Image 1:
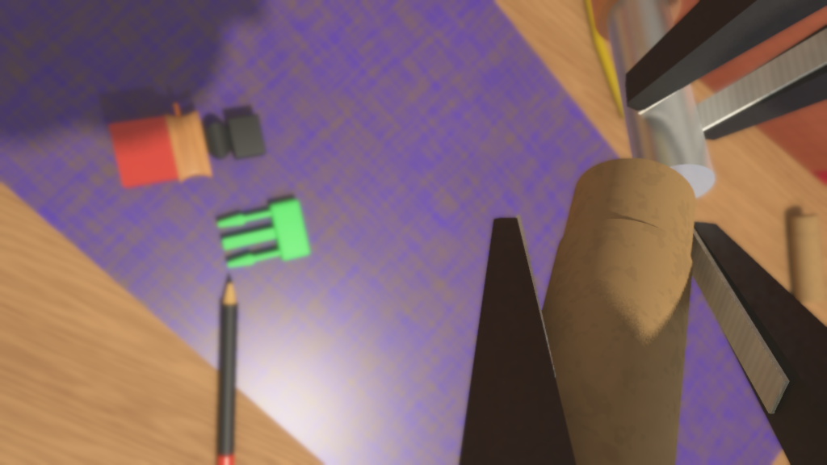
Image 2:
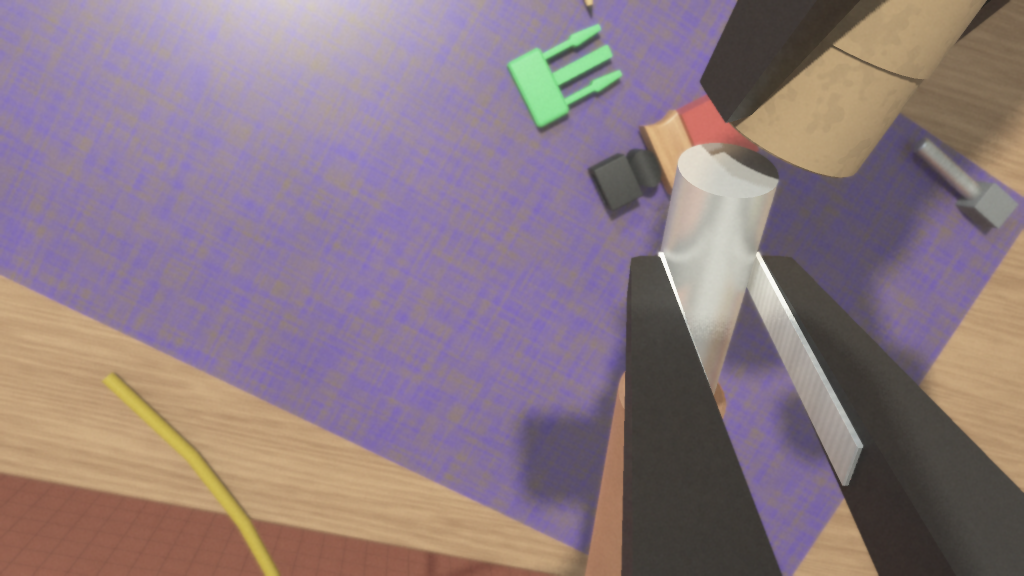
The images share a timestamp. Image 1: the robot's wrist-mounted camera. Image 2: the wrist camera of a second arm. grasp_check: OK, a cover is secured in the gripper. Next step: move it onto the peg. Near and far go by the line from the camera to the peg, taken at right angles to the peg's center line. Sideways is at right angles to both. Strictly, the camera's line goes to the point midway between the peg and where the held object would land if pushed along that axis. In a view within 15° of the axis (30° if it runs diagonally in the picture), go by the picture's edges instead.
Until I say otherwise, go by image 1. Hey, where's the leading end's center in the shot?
[632, 198]
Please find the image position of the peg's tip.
[676, 185]
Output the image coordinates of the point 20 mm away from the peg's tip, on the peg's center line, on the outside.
[702, 301]
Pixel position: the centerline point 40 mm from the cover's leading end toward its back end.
[591, 440]
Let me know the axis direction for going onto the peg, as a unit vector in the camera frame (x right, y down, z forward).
[0.02, -0.86, 0.51]
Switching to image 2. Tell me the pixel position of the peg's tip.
[728, 169]
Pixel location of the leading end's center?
[785, 133]
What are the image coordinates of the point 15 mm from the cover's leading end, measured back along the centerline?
[863, 11]
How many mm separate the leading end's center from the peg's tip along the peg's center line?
2.9 mm
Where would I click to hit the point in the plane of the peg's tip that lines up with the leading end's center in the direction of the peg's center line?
[778, 155]
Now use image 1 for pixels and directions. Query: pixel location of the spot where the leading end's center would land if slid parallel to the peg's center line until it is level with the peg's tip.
[630, 183]
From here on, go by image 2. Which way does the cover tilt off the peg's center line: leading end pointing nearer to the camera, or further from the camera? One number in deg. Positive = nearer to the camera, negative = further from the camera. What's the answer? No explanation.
10
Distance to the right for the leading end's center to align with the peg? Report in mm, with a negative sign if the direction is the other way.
-5.1
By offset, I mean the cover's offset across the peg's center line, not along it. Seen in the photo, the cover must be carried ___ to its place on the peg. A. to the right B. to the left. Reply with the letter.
B
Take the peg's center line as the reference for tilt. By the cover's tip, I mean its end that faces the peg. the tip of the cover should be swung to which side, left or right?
right
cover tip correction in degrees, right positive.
16
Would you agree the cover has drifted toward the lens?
No
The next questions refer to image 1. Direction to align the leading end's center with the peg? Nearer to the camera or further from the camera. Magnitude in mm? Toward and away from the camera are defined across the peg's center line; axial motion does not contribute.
Further, 3.5 mm
